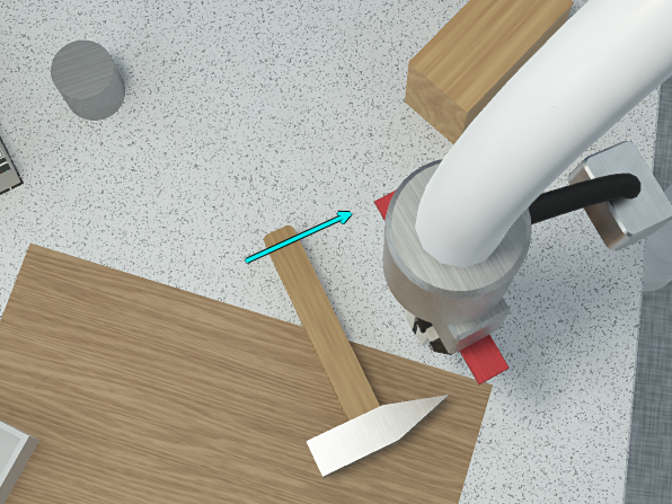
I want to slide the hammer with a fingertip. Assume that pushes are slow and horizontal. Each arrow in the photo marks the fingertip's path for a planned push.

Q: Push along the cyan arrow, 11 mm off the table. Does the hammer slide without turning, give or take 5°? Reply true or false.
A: false
